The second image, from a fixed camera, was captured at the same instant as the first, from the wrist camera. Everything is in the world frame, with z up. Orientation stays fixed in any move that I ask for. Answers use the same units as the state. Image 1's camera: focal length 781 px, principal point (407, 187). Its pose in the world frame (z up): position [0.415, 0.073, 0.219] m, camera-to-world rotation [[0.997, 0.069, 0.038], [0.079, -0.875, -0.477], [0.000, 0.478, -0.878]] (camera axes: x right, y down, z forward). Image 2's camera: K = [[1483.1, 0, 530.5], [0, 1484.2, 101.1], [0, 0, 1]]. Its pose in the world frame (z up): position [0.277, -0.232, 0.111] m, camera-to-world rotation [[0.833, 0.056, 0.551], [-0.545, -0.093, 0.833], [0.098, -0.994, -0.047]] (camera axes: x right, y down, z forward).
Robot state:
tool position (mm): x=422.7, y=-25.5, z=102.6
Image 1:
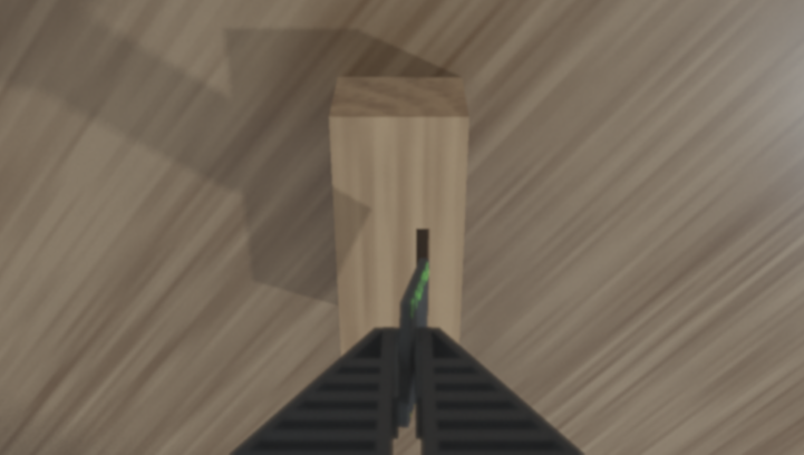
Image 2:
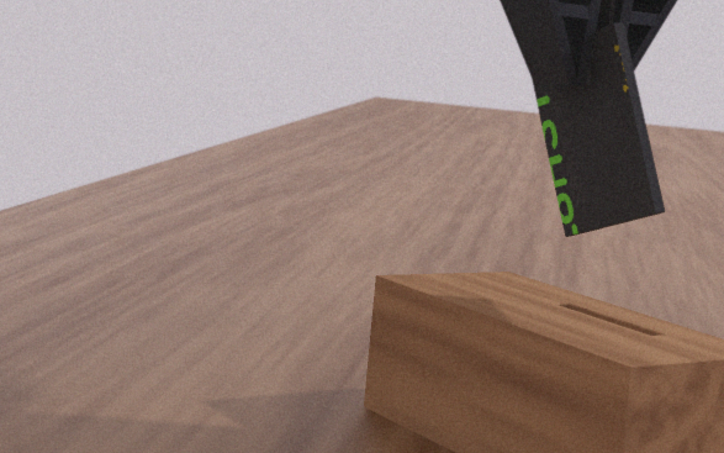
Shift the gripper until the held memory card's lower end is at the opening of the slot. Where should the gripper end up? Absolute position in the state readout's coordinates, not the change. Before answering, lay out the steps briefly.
Now at x=422.7, y=-25.5, z=102.6
Move by x=0.1, y=-0.9, z=-15.7
x: 422.7 + 0.1 = 422.8
y: -25.5 - 0.9 = -26.4
z: 102.6 - 15.7 = 86.9
Final answer: x=422.8, y=-26.4, z=86.9
